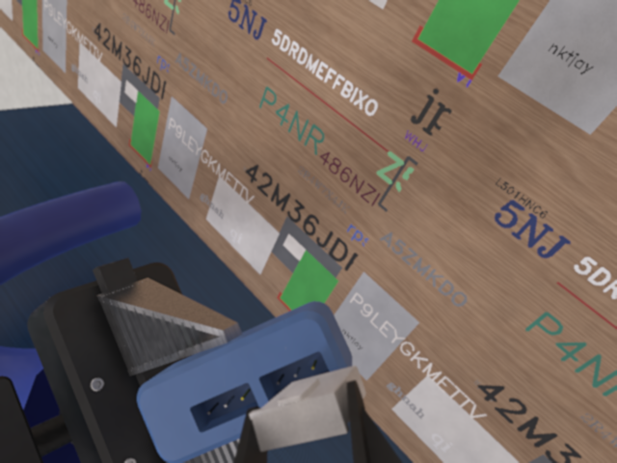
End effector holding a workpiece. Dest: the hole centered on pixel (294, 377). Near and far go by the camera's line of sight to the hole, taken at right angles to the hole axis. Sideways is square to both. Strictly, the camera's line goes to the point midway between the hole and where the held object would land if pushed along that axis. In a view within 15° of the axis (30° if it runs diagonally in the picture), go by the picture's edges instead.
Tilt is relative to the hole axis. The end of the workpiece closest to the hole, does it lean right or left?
It leans right.
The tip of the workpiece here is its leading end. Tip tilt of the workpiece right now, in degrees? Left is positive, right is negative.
-11°
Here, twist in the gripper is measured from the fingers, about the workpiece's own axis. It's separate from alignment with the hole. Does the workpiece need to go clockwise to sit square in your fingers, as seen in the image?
Yes
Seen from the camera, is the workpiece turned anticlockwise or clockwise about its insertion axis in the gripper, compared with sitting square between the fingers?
Anticlockwise
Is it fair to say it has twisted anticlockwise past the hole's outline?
No
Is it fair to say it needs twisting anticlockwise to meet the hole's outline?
Yes
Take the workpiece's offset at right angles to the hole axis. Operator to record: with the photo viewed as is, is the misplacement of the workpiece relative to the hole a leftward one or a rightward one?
Rightward
